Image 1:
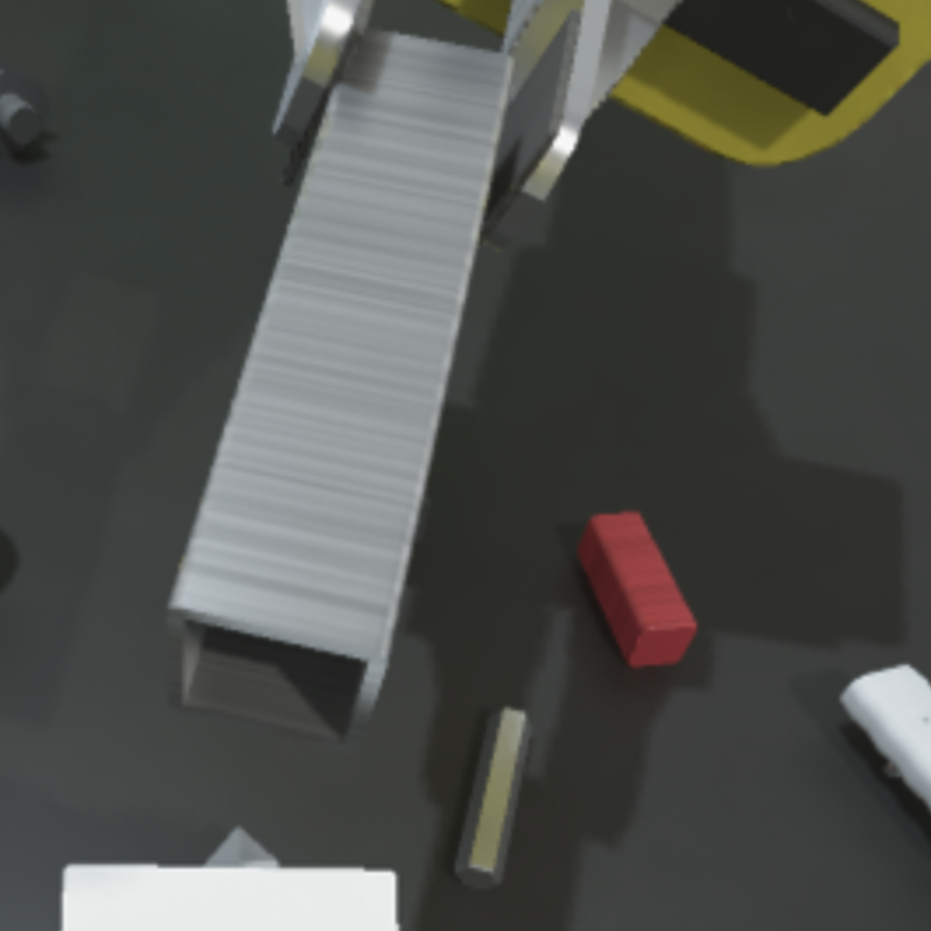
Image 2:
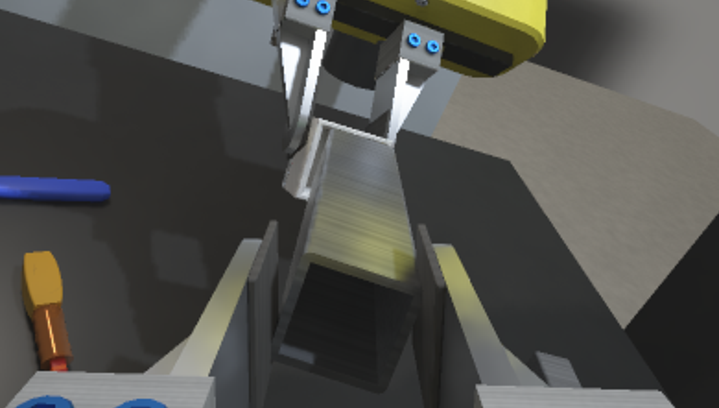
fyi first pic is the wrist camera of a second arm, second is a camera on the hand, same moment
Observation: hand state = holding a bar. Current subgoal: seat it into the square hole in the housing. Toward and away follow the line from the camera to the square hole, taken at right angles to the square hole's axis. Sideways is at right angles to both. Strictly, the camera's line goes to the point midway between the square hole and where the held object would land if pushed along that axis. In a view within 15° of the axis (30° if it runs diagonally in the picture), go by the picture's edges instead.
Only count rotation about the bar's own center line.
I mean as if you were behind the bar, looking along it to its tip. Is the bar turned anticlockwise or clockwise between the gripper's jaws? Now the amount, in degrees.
clockwise, 17.6 degrees
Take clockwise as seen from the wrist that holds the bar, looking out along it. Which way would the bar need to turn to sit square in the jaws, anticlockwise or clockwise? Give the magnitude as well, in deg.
anticlockwise, 17.6 degrees
